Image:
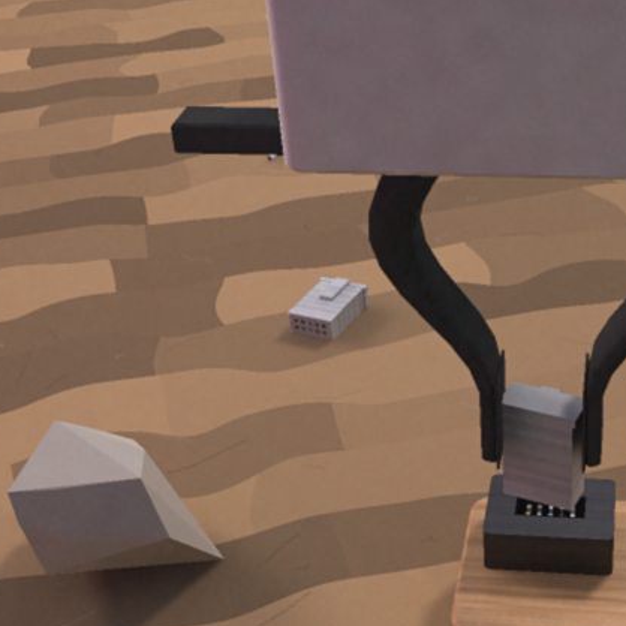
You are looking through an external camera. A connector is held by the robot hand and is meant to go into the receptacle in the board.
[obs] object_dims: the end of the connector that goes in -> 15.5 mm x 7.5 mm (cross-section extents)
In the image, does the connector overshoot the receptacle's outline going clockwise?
Yes.

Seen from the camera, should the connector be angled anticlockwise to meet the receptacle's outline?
Yes

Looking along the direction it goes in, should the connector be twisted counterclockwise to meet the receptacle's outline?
Yes.

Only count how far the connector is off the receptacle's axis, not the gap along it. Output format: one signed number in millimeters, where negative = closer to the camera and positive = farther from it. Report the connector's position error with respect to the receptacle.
-11.2

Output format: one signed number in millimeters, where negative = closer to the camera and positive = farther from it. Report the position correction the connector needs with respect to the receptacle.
11.2

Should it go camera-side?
No.

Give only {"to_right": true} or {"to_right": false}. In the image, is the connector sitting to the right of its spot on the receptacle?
{"to_right": false}

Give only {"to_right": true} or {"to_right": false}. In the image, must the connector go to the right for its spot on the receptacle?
{"to_right": true}

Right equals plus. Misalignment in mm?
-1.5 mm

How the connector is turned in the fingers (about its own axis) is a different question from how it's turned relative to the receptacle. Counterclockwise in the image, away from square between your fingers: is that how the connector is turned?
No

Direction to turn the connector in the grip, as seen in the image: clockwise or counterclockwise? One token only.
counterclockwise
